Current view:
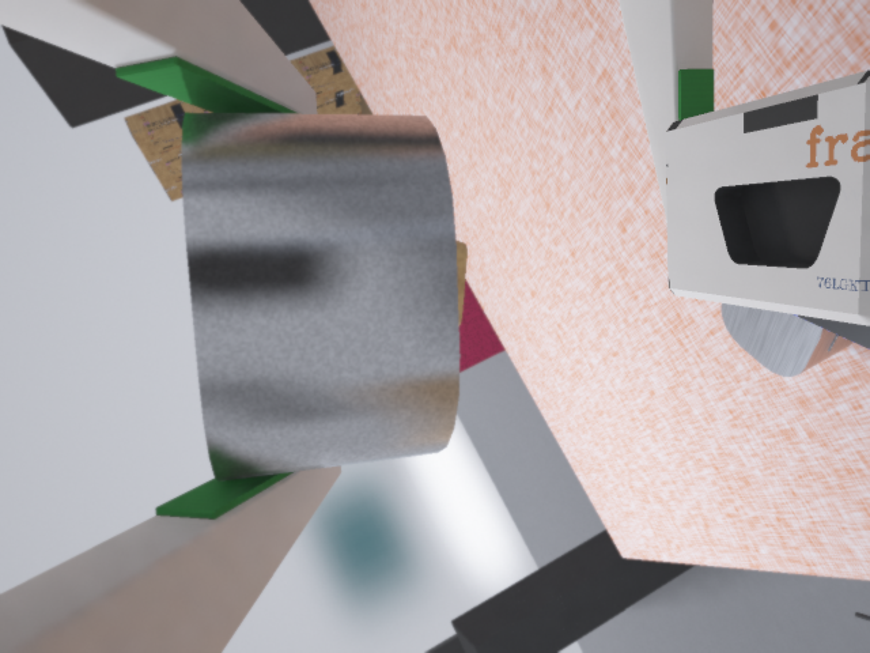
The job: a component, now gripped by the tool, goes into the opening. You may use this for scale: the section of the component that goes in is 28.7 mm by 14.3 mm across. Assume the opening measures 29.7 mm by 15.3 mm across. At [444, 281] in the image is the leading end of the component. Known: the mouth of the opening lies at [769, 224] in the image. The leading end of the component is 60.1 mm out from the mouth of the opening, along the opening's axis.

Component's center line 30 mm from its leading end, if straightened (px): [266, 300]
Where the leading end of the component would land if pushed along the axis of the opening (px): [737, 249]
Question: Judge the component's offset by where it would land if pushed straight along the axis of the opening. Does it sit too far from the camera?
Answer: Yes.
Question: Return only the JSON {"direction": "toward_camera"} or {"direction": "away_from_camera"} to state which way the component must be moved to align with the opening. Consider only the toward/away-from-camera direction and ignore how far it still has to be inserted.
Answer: {"direction": "toward_camera"}
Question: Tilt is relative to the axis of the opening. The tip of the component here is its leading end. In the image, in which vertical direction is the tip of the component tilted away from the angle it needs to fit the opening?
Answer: Down
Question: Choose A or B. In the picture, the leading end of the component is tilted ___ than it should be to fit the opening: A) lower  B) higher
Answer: A
